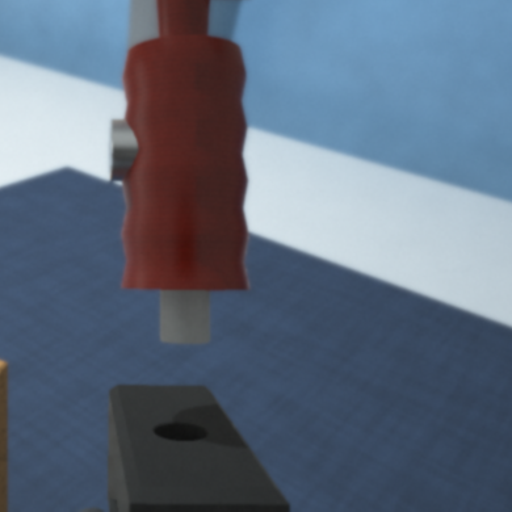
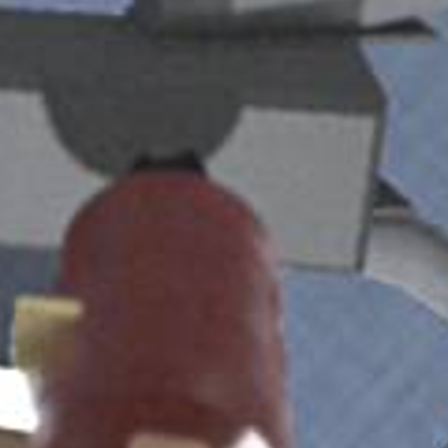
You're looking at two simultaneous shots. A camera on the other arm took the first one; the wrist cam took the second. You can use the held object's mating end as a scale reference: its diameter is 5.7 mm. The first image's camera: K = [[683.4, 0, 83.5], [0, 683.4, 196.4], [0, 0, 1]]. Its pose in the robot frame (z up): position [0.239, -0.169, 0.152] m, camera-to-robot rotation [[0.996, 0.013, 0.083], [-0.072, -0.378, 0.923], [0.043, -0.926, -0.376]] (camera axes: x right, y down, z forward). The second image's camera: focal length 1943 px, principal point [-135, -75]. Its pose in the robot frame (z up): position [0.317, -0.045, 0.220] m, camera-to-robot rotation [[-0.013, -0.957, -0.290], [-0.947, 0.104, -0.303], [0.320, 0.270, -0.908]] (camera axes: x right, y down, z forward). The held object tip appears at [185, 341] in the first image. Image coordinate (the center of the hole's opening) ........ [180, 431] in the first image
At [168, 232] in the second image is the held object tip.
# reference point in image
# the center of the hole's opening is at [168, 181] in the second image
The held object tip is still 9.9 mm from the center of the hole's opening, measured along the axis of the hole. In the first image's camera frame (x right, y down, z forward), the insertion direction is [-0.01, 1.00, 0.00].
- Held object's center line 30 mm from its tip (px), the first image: [183, 83]
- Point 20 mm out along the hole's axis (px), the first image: [182, 253]
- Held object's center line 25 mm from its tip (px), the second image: [160, 418]
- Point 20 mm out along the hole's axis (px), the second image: [196, 309]
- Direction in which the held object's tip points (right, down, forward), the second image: [0.17, -0.28, 0.94]
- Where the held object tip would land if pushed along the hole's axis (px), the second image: [156, 174]
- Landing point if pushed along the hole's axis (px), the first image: [183, 428]
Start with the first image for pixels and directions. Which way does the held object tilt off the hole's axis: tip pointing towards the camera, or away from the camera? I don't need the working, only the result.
Towards
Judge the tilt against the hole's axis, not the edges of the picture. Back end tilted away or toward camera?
away
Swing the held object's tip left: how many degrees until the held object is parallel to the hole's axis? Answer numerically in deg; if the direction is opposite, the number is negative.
1
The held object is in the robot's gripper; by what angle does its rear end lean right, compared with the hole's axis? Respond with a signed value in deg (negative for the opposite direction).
-1
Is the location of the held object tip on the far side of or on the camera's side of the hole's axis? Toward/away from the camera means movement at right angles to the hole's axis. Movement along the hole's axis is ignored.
Far side
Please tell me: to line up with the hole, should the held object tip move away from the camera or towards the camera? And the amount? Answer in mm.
Towards, 1.0 mm
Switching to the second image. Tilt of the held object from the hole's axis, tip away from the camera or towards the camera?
Away
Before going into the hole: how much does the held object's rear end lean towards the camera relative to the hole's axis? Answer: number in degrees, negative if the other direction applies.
2
